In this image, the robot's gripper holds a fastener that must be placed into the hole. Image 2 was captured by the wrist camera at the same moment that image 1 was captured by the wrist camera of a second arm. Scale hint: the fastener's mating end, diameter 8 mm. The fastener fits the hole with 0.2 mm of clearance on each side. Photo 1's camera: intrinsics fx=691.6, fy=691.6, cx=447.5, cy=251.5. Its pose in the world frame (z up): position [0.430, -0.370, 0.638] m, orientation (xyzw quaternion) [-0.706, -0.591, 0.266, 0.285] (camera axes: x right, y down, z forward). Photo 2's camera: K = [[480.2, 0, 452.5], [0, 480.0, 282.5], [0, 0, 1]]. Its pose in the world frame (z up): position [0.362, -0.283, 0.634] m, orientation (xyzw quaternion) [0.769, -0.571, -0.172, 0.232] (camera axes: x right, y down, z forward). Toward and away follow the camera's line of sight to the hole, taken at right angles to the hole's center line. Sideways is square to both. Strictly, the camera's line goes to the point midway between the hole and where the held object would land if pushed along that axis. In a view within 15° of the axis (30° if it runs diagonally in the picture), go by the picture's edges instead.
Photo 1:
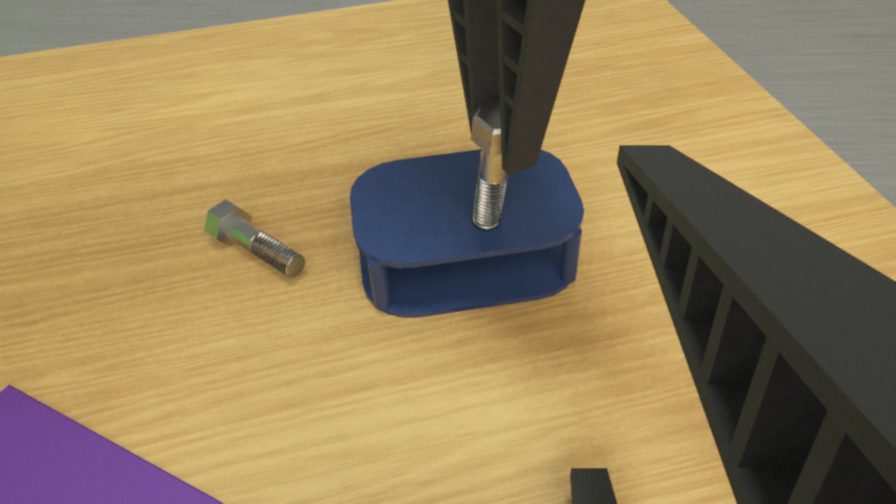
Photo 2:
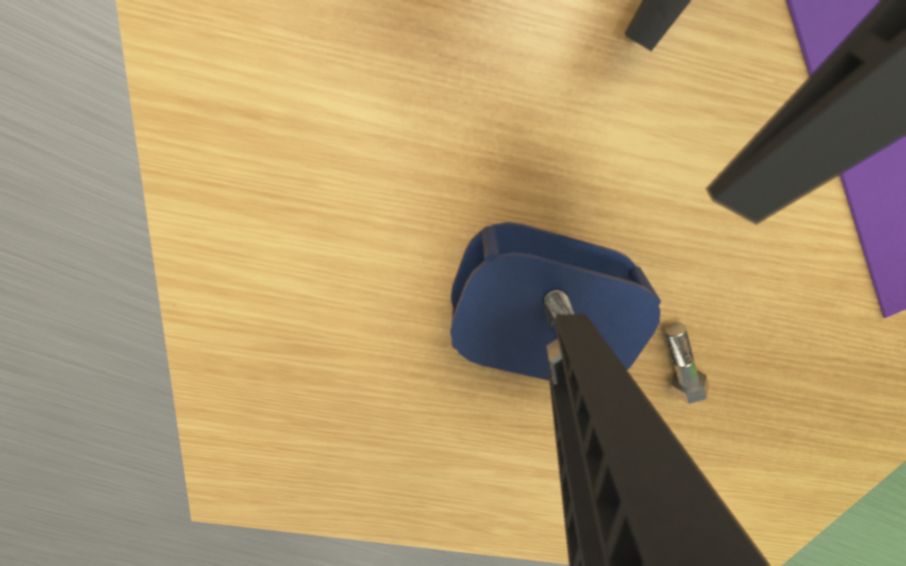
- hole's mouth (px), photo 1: (486, 221)
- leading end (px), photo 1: (486, 219)
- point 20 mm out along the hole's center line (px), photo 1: (486, 164)
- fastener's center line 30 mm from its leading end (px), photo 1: (498, 138)
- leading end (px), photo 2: (555, 300)
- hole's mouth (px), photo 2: (555, 299)
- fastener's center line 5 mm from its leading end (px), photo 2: (558, 308)
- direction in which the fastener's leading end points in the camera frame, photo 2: [0.05, -0.44, 0.90]
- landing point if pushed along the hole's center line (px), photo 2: (555, 299)
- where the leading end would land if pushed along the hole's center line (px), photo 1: (486, 221)
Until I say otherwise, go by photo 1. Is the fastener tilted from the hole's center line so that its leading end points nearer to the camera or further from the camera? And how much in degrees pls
further, 5°
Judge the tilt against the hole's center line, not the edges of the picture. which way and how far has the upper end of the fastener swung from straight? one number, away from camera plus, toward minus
-5°
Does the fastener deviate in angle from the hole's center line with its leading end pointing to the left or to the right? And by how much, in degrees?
left, 6°
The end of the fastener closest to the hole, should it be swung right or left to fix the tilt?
It should be swung right.
